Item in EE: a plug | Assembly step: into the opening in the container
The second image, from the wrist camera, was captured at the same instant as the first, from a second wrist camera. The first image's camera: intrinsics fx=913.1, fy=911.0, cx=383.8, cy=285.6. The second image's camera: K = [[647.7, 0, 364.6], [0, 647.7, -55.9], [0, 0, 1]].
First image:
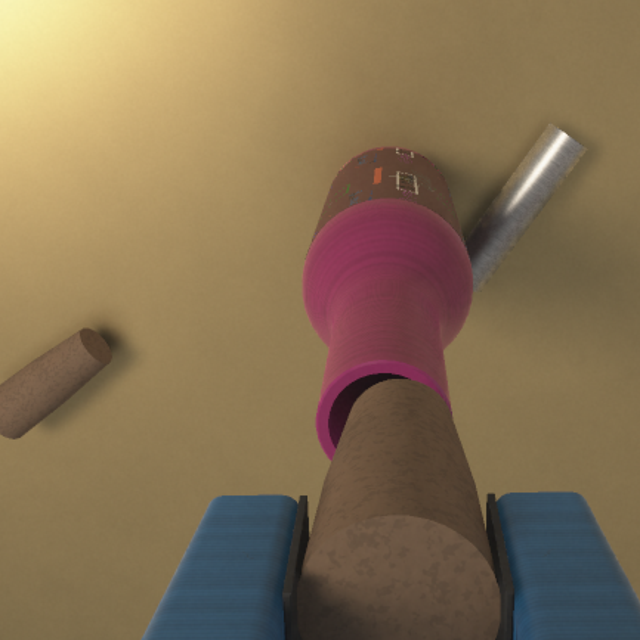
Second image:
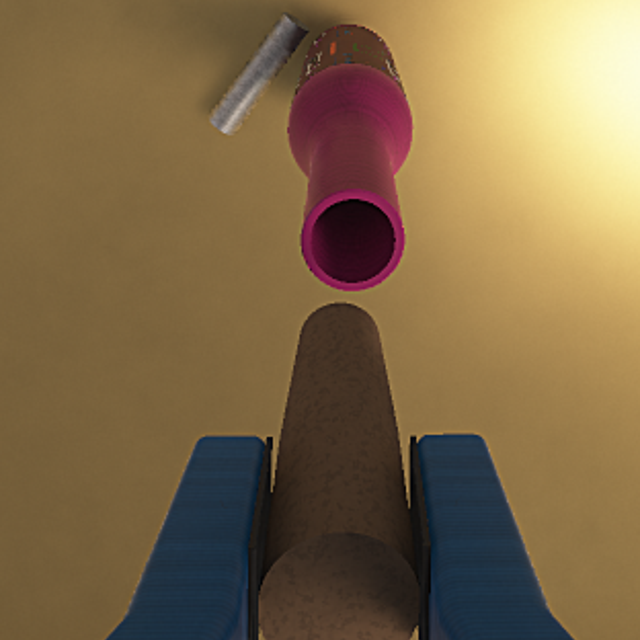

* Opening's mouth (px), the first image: (384, 424)
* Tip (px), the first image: (400, 428)
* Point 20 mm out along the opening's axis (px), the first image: (382, 487)
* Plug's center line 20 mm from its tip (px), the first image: (399, 494)
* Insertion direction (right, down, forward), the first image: [0.01, -0.29, 0.96]
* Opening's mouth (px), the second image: (352, 241)
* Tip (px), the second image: (339, 340)
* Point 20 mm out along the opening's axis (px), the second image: (354, 295)
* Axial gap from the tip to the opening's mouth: 0.019 m
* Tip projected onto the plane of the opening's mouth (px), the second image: (340, 281)
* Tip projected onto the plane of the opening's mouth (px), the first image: (399, 374)

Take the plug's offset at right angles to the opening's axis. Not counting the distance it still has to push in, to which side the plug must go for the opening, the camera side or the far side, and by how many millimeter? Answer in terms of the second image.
To the camera side, 9 mm.

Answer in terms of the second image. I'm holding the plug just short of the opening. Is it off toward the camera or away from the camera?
It's off away from the camera.

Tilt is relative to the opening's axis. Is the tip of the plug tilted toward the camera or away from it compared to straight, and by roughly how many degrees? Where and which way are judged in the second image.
Toward the camera, 4°

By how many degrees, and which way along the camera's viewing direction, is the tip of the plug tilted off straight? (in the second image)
4° toward the camera

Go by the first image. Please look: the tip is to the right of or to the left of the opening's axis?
Right
